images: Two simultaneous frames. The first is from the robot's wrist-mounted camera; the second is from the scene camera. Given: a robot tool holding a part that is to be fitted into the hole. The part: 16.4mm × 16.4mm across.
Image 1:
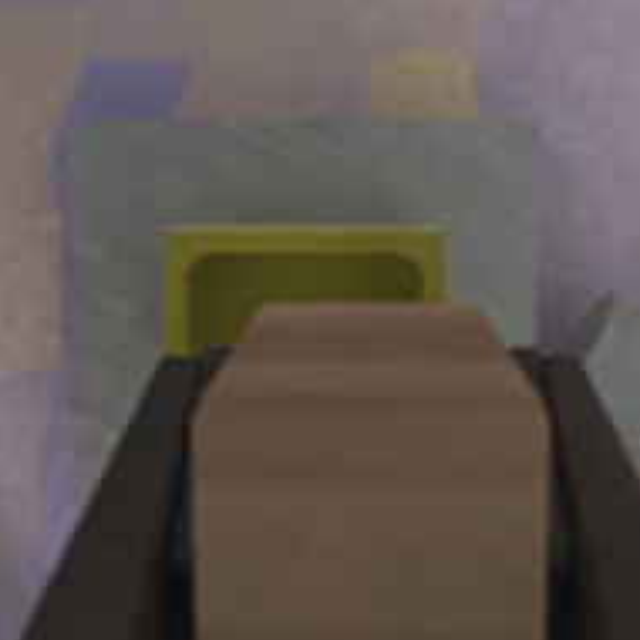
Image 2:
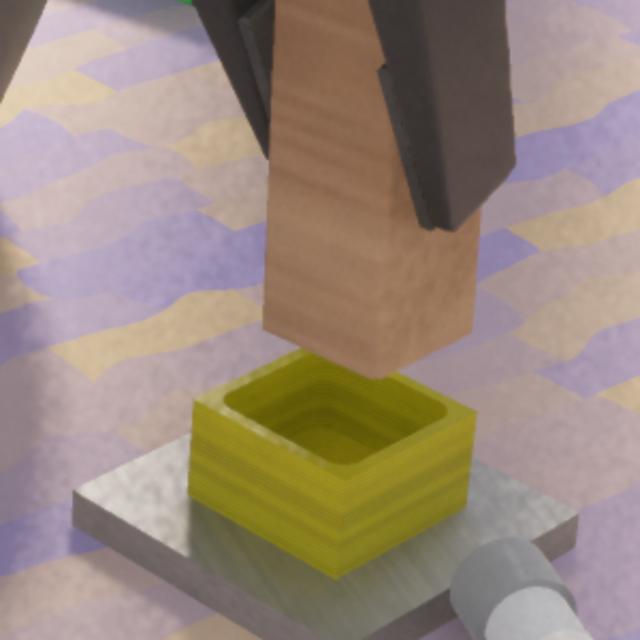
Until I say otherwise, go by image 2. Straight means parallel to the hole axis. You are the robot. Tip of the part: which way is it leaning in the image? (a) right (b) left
a
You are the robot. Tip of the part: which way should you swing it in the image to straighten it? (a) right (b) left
b
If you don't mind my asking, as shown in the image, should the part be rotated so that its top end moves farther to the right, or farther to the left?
Its top end should move 2° farther to the right.
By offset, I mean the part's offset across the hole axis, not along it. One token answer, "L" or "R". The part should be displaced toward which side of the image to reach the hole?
L
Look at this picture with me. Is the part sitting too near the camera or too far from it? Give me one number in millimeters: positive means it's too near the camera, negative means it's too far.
+4.3 mm
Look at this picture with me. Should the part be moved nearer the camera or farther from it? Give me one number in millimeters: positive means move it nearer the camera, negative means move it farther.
-4.3 mm
